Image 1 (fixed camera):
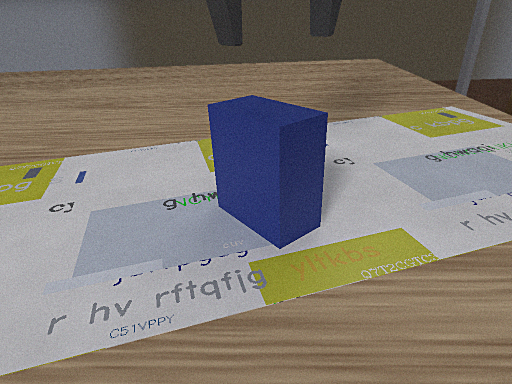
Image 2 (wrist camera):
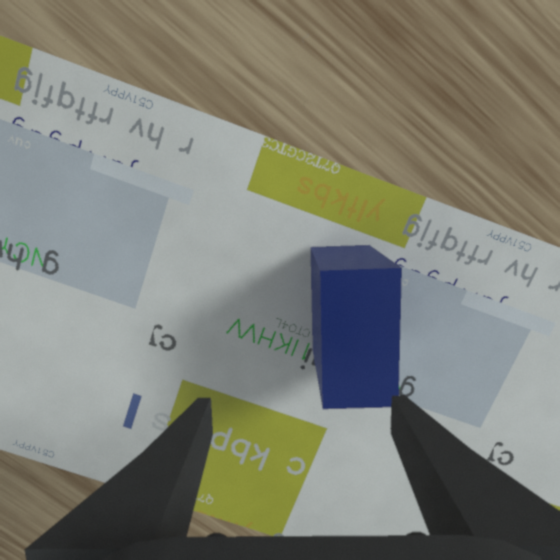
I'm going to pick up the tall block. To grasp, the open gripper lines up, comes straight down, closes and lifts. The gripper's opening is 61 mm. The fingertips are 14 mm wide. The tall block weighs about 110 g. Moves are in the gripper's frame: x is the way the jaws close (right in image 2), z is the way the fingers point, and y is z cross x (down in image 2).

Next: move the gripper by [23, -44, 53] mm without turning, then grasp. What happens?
It's held firmly, and lifts cleanly.
